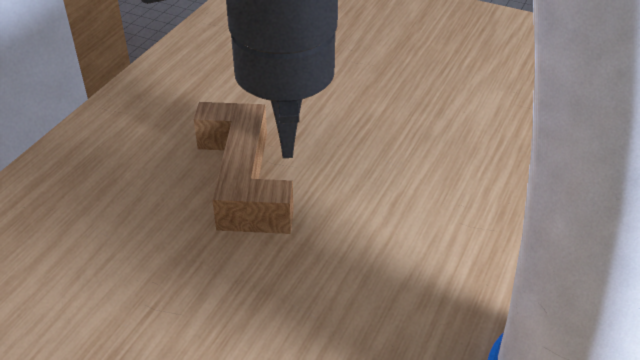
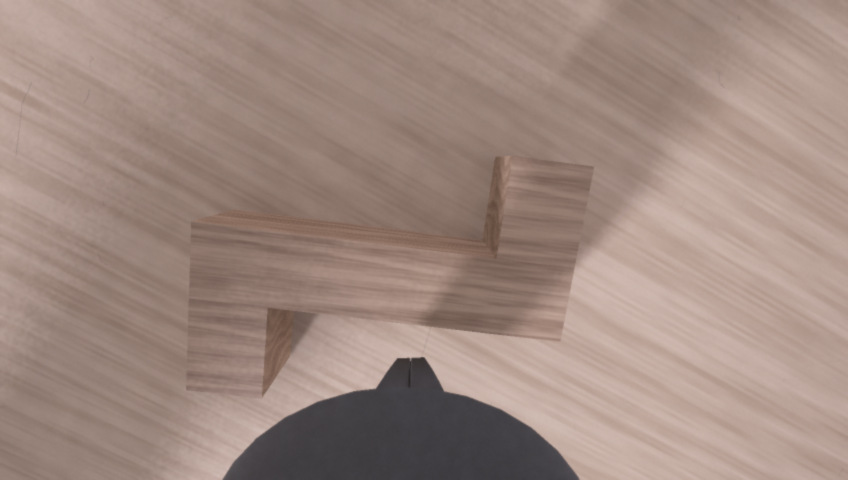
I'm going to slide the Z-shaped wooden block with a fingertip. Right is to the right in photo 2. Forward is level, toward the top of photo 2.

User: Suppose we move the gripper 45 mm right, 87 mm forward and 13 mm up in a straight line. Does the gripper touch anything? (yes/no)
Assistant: yes
